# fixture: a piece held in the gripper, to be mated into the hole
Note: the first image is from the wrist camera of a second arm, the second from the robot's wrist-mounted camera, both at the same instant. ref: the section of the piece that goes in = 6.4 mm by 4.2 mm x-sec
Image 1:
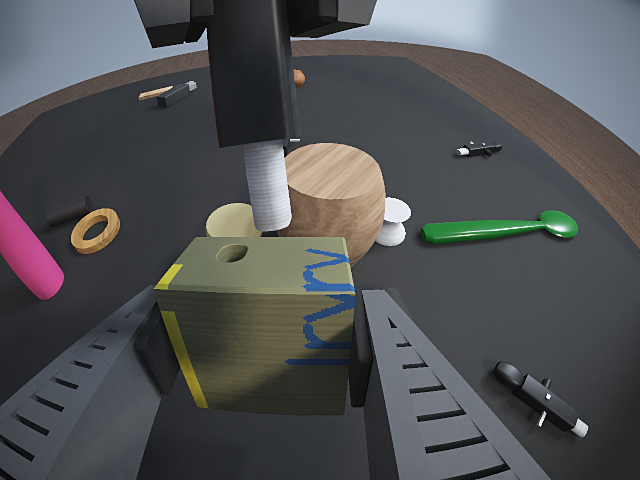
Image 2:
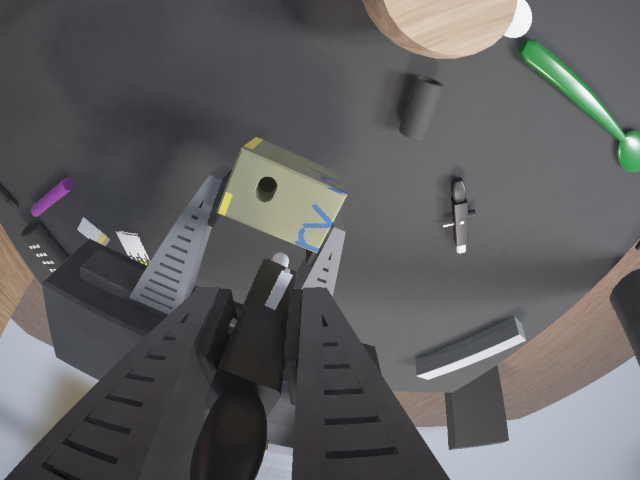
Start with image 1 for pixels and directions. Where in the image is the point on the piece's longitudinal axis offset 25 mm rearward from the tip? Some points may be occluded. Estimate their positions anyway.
(249, 19)
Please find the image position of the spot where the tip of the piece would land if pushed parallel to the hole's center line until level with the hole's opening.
(279, 296)
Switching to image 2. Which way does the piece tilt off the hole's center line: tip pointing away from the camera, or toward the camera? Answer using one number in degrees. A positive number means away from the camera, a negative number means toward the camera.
5
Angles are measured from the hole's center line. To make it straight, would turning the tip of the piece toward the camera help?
Yes
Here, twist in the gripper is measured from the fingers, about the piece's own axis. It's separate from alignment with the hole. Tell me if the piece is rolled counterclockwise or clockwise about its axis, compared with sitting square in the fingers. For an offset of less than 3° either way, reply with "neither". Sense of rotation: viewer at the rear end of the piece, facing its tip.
Clockwise
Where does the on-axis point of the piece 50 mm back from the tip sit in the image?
(233, 427)
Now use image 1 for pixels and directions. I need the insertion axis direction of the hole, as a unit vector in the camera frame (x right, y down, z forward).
[0.00, 0.92, 0.40]
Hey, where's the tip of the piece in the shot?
(274, 223)
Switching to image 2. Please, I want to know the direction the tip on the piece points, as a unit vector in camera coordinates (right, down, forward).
[0.00, -0.31, 0.95]
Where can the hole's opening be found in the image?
(265, 189)
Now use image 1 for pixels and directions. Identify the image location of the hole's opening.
(232, 252)
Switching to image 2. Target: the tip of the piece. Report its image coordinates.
(278, 263)
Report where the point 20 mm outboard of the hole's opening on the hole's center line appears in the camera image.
(256, 214)
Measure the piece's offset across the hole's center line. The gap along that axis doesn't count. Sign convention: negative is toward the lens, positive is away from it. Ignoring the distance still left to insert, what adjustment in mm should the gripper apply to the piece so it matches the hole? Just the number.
-15.3
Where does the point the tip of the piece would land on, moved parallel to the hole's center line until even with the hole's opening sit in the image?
(280, 245)
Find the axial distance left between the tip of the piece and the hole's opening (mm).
10.8 mm
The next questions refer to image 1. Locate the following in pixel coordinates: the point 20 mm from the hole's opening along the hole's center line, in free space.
(221, 139)
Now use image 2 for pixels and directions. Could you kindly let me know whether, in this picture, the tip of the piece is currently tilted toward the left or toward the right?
The tip is tilted toward the right.
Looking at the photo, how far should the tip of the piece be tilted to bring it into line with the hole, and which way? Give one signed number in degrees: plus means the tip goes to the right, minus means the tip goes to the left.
-5°
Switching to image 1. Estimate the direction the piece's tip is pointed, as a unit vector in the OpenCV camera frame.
[0.10, 0.94, 0.34]
